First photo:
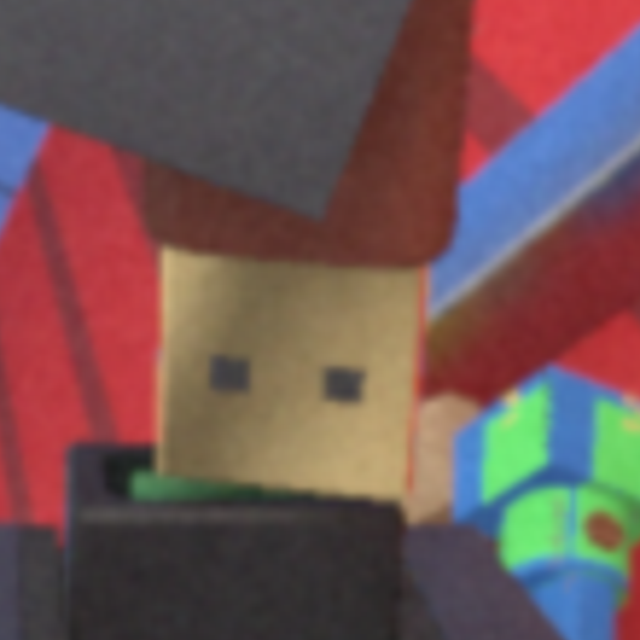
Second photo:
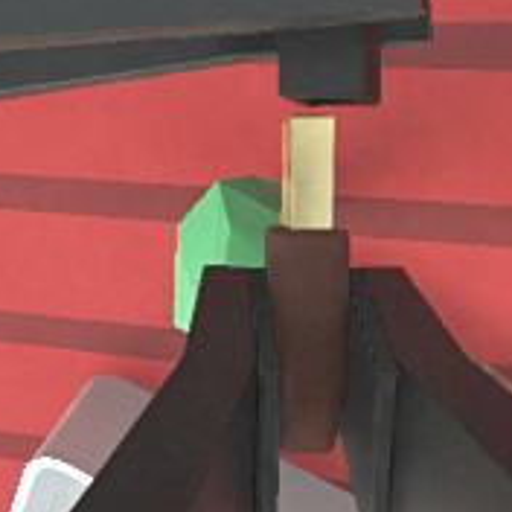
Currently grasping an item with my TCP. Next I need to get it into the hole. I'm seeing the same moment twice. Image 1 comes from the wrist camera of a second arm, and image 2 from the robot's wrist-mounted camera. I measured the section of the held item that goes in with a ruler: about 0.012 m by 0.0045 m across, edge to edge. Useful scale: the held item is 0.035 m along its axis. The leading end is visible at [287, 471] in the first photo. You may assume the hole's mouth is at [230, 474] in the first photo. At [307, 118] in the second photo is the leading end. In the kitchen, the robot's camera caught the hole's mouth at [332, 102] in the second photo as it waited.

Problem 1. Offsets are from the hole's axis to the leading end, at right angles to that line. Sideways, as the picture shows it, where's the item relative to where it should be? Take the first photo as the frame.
Too far right
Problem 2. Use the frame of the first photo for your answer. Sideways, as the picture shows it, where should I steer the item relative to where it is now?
Further left
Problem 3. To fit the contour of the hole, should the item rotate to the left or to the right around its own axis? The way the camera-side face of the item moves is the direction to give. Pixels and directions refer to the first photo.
right
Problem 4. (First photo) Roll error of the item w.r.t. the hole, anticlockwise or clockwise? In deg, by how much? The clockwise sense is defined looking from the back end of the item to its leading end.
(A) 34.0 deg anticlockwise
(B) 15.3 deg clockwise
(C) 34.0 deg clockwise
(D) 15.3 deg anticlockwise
B
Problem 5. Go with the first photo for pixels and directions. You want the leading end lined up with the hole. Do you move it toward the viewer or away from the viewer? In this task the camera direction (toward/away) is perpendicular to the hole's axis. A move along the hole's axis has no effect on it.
away
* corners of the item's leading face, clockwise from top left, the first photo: [174, 440], [416, 465], [409, 504], [157, 477]
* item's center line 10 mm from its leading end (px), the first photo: [297, 276]
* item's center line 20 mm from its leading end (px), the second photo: [305, 301]
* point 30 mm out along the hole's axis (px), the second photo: [331, 383]
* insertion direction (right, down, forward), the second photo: [0.00, -1.00, 0.00]
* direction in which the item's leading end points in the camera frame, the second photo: [0.01, -1.00, 0.01]
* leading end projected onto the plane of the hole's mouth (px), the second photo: [307, 104]
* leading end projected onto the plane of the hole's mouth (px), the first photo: [286, 501]
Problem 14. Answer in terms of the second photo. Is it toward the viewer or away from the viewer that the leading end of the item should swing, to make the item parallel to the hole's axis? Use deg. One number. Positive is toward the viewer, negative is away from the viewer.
0.8
